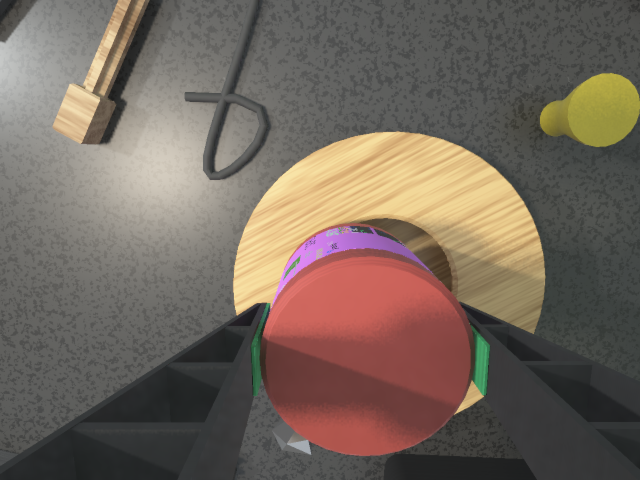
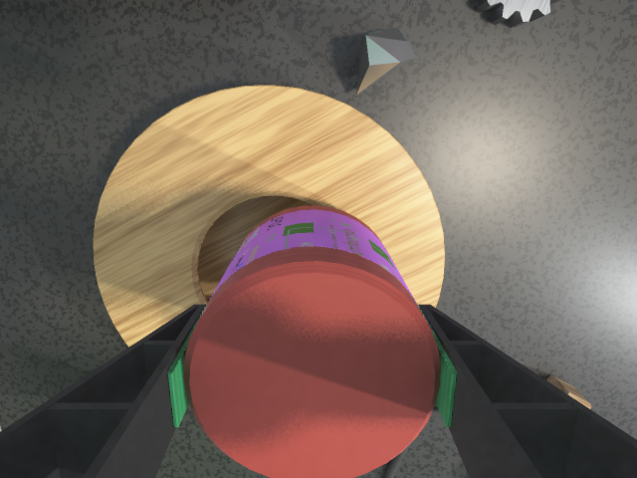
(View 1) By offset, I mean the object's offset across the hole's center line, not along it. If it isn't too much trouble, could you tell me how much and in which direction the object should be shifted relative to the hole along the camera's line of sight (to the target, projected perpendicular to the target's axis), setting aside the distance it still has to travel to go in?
5.4 mm away from the camera
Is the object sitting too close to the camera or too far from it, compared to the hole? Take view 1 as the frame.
Too close
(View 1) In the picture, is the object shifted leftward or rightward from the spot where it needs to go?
It's shifted leftward.
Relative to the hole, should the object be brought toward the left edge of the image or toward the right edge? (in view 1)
It should be brought toward the right edge.
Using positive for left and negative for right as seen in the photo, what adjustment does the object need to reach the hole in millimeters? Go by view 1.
-13.7 mm
